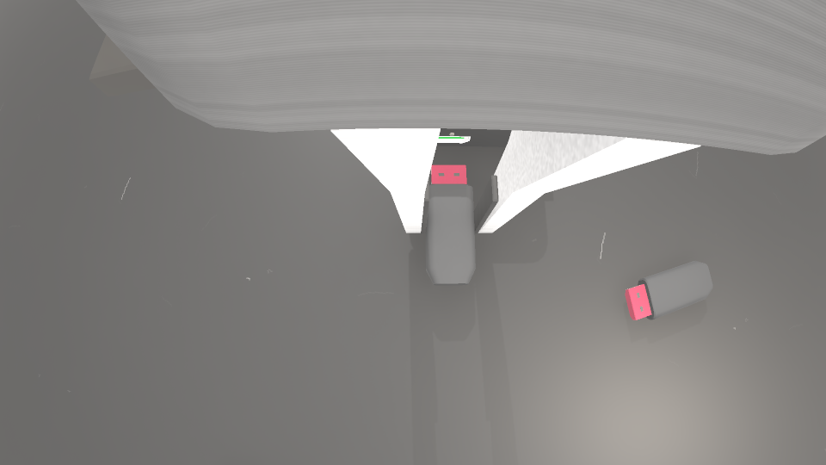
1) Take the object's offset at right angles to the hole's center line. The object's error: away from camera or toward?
Away from the camera.

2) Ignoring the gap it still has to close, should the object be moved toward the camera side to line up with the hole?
Yes

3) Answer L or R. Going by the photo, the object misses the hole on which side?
L
